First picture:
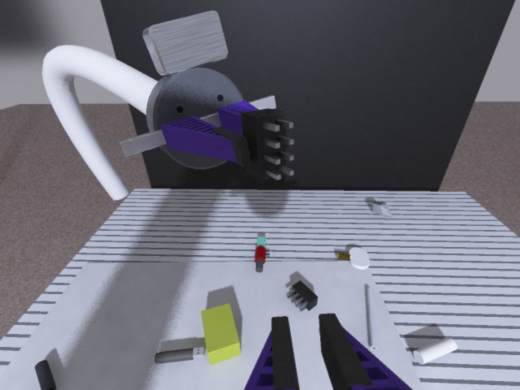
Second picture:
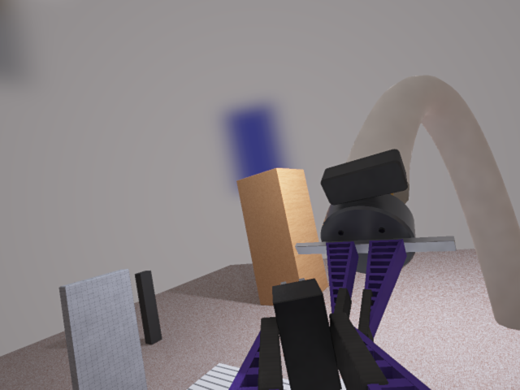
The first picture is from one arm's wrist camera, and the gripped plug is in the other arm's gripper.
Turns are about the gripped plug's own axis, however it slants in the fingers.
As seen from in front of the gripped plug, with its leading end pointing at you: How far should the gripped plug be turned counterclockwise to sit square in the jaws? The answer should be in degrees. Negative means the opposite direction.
+7
